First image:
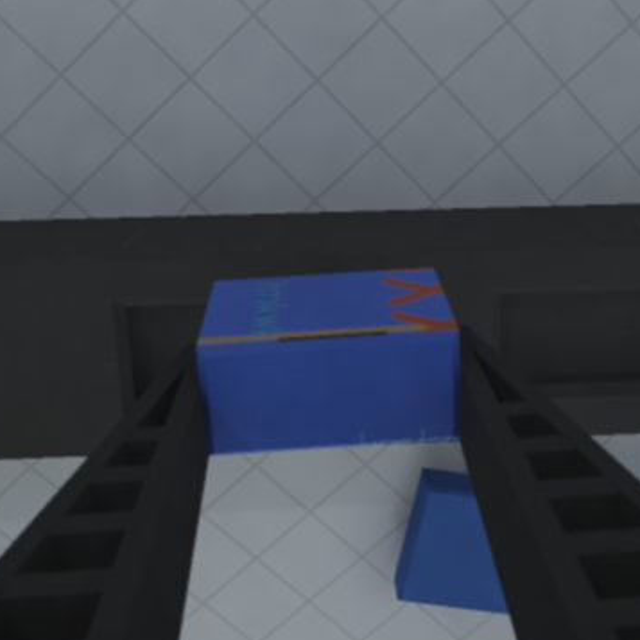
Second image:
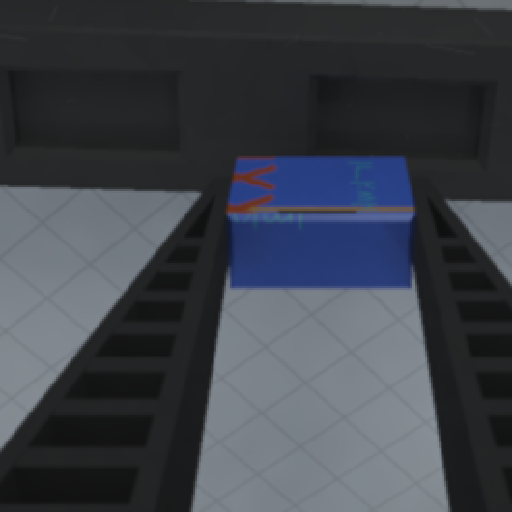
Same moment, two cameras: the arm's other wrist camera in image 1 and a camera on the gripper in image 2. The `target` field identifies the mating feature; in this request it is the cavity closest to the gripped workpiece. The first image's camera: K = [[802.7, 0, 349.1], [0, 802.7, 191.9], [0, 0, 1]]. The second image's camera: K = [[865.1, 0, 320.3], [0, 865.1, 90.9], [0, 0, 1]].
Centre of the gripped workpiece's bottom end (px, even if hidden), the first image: [327, 319]
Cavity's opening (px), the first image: [231, 355]
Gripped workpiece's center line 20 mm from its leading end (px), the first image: [331, 397]
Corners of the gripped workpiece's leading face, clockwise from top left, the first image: [222, 284], [425, 271], [427, 352], [230, 365]
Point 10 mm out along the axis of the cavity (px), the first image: [225, 389]
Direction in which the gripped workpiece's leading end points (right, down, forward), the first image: [-0.05, -0.28, 0.96]
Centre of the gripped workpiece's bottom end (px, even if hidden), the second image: [320, 190]
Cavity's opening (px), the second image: [399, 125]
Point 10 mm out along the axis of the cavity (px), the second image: [404, 150]
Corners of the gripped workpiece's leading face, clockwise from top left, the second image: [242, 159], [398, 159], [396, 219], [245, 219]
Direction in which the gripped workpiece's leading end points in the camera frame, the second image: [0.00, -0.38, 0.92]
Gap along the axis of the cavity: 8.4 mm
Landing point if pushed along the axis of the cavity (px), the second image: [320, 167]
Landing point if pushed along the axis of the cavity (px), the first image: [325, 294]

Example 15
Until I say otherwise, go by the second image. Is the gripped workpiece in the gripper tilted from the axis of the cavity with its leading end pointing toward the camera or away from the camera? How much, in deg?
Away, 1 degree

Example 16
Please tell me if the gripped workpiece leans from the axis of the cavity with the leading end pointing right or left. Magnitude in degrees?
0 degrees

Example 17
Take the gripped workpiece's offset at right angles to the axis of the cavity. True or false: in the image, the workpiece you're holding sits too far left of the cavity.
True

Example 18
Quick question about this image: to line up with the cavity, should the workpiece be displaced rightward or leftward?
It should be displaced rightward.

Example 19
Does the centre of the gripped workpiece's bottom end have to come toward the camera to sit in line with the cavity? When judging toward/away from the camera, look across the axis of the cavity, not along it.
Yes

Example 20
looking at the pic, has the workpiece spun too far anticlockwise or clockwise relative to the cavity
anticlockwise

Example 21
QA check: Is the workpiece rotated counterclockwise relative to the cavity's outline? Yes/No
Yes

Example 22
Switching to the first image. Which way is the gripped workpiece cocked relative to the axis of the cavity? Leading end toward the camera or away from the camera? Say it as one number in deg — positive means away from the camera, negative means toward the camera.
-1

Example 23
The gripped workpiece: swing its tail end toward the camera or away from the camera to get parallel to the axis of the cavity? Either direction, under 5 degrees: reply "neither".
neither
